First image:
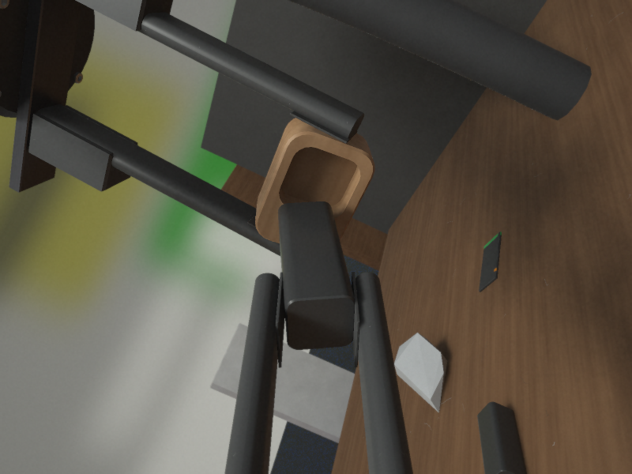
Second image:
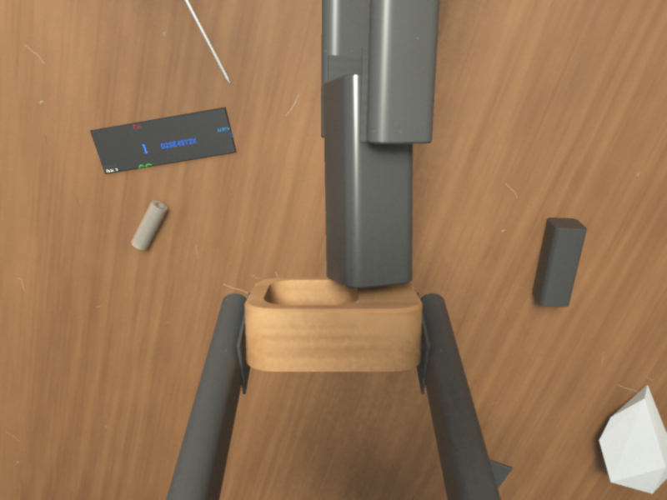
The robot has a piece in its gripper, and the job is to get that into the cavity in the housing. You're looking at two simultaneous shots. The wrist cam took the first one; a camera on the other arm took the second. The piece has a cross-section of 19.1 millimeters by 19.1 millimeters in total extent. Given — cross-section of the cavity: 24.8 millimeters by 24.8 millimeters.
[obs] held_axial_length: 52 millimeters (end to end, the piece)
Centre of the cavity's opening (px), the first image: (319, 184)
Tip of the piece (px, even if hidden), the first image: (305, 224)
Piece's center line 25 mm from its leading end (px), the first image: (311, 266)
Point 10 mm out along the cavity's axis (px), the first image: (321, 198)
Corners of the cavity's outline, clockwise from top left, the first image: (299, 141), (366, 166), (337, 223), (273, 202)
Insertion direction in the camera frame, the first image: [-0.05, -0.54, 0.84]
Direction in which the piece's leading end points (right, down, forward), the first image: [-0.10, -0.55, 0.83]
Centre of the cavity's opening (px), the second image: (312, 291)
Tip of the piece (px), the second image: (368, 279)
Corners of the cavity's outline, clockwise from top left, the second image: (271, 280), (356, 280), (360, 304), (260, 304)
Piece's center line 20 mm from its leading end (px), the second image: (367, 205)
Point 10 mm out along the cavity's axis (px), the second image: (311, 255)
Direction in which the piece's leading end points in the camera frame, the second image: [0.01, 0.99, 0.15]
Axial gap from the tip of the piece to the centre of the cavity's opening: 3.2 mm
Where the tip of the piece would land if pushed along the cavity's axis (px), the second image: (368, 290)
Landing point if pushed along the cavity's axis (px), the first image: (304, 220)
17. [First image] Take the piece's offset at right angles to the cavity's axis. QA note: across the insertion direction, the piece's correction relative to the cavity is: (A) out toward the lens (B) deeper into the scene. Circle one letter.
A
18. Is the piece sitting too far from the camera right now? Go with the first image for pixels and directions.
Yes
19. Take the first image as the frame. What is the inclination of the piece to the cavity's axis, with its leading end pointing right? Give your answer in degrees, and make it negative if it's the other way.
-3
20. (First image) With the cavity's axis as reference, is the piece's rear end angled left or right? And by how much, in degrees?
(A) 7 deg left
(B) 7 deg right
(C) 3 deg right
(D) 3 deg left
C
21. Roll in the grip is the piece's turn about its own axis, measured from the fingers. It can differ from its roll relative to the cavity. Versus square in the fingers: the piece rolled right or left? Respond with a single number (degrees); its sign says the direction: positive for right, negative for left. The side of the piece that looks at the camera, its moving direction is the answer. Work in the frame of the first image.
0
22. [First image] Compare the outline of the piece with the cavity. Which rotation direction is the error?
Counterclockwise
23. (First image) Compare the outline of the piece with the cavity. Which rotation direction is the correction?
Clockwise
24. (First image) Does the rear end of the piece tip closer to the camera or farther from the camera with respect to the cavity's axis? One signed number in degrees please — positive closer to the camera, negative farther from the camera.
-1
